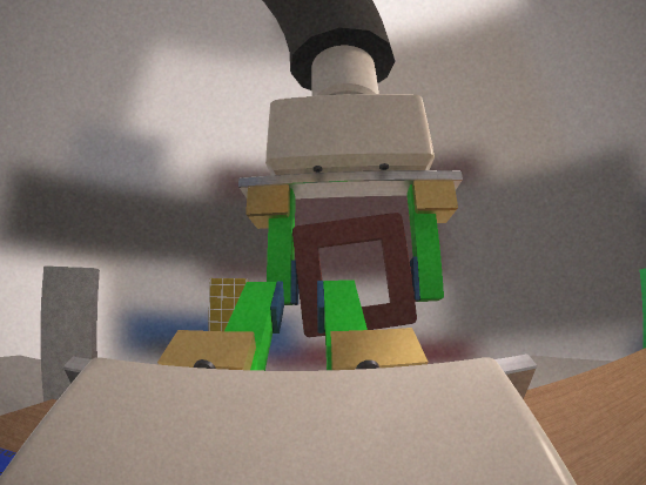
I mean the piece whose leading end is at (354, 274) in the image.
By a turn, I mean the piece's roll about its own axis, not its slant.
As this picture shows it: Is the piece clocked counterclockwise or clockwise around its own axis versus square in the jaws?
counterclockwise

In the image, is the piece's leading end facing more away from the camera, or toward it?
toward

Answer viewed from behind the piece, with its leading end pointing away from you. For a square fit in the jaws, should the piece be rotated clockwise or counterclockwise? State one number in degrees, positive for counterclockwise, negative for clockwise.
6

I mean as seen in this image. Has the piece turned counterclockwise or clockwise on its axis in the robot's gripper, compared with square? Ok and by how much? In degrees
counterclockwise, 6 degrees
